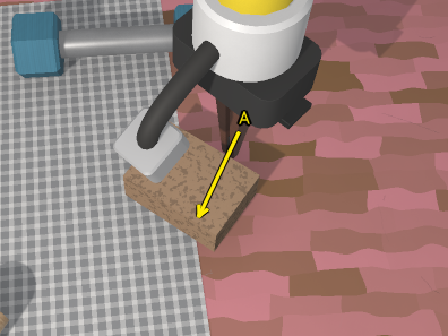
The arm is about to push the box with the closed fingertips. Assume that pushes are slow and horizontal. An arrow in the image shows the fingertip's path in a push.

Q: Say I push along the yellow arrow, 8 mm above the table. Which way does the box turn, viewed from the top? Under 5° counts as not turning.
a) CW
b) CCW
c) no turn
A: a
